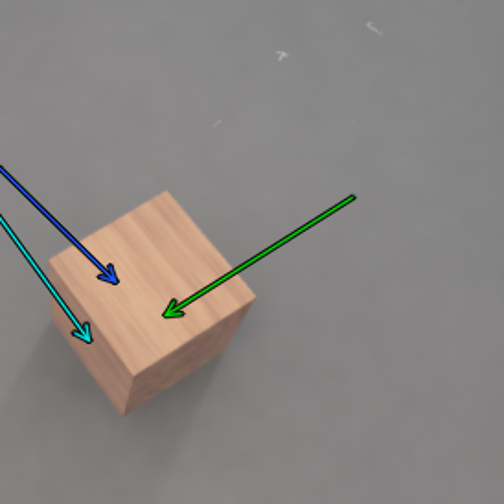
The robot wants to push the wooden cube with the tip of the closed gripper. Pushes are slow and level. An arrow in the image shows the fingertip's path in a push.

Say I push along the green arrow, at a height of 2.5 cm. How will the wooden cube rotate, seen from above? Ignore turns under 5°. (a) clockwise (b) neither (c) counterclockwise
a
